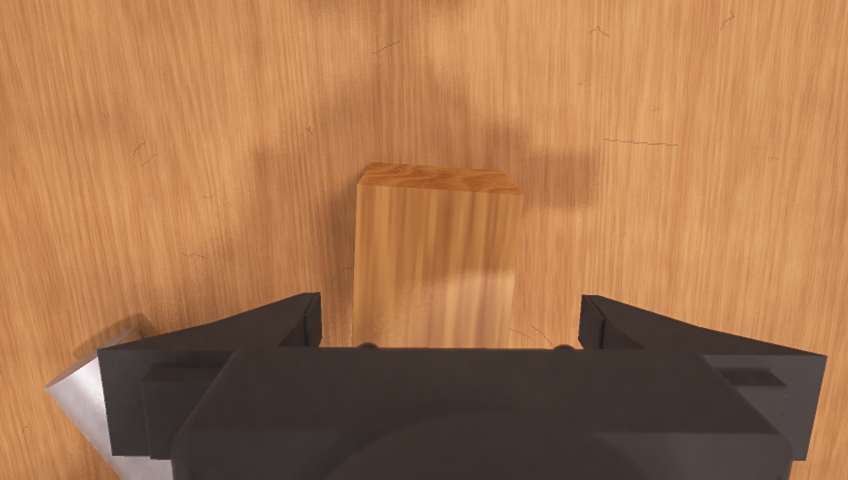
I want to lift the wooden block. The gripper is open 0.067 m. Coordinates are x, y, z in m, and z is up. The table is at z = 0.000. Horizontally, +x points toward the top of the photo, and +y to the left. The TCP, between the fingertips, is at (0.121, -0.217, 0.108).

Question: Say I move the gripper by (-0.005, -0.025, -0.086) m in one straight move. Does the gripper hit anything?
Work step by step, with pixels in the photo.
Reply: Path of the gripper's tip: (450, 315) to (502, 246)
Height above the table: 0.108 m to 0.023 m
After 0.055 m, a finger hits the wooden block at (388, 282).
Answer: Yes
